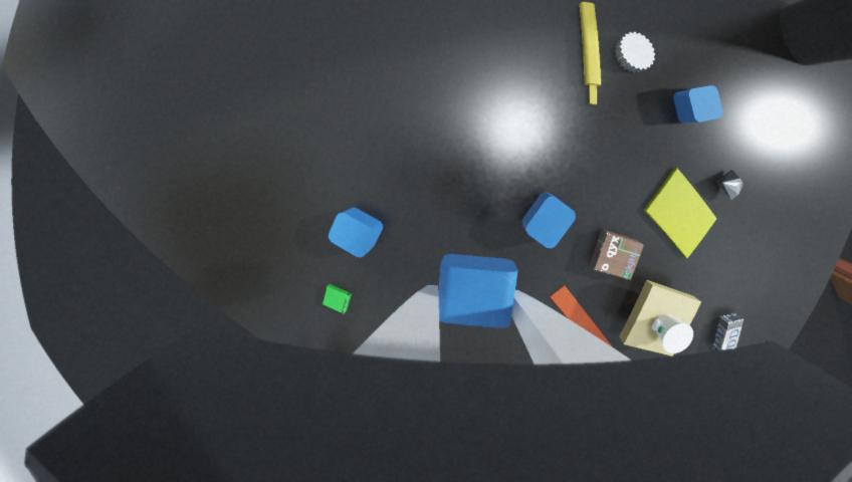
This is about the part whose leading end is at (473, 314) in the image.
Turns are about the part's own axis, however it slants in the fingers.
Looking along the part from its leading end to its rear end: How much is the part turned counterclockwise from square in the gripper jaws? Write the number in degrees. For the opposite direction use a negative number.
7
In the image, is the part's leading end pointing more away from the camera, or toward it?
away
